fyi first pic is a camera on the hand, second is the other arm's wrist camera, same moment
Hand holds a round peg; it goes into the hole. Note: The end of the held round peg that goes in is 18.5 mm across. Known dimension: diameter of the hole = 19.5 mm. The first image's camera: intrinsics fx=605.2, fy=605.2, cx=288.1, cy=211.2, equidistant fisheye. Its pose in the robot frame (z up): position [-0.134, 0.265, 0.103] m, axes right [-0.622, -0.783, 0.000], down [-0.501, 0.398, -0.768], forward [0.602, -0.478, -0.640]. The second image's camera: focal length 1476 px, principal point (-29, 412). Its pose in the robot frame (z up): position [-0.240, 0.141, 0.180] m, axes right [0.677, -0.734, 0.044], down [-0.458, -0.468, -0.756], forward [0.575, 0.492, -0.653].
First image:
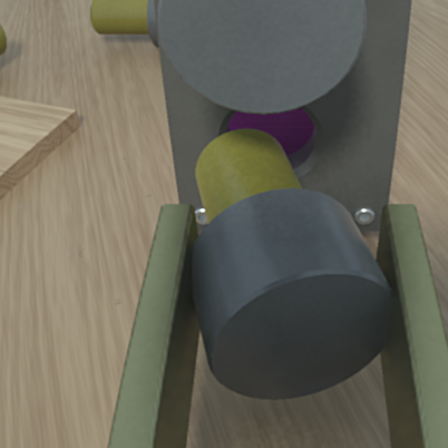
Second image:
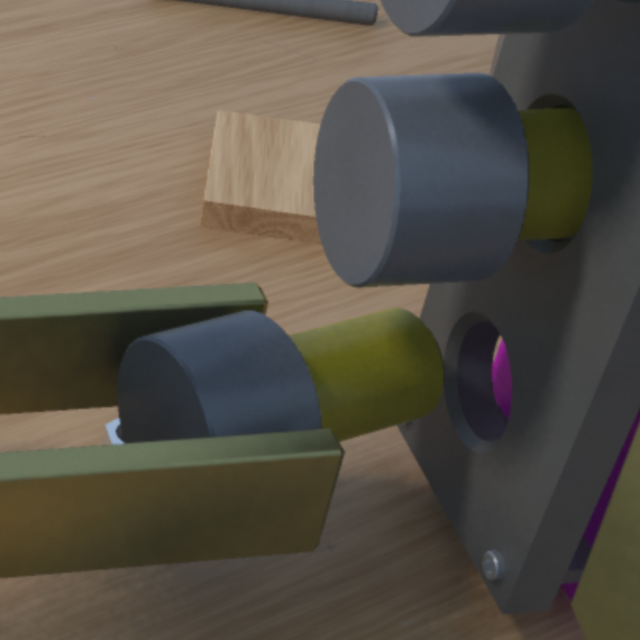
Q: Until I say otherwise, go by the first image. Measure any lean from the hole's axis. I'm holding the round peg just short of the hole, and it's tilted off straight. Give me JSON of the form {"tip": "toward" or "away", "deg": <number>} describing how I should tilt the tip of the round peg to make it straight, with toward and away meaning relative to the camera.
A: {"tip": "toward", "deg": 2}

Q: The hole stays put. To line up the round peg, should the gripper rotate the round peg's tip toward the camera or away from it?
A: Rotate the tip 2° toward the camera.

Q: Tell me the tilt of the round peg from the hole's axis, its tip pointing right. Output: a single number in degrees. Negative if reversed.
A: -15

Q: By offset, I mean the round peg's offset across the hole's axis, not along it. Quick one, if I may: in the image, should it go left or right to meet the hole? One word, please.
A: right

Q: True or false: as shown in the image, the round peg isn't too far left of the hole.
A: False
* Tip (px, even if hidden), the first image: (239, 164)
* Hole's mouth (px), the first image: (270, 141)
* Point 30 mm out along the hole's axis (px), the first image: (267, 236)
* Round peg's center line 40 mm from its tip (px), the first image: (293, 308)
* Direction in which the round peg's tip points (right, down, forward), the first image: [-0.27, -0.61, 0.74]
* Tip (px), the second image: (412, 361)
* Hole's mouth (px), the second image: (475, 382)
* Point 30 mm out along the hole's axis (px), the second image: (297, 394)
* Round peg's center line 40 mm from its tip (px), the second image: (202, 419)
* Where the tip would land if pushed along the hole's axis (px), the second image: (460, 357)
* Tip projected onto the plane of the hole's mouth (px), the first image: (242, 141)

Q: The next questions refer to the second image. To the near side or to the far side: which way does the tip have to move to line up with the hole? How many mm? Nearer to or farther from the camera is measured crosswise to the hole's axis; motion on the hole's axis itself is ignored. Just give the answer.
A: Near side, 4.6 mm

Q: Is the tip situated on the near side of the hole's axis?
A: No

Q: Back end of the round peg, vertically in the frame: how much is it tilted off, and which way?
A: 10°, down

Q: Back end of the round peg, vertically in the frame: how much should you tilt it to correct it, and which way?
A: 10°, up

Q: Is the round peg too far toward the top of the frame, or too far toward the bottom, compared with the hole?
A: Too far toward the top

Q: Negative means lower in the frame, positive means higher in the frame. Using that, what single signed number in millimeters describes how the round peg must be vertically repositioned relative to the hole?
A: -4.1 mm
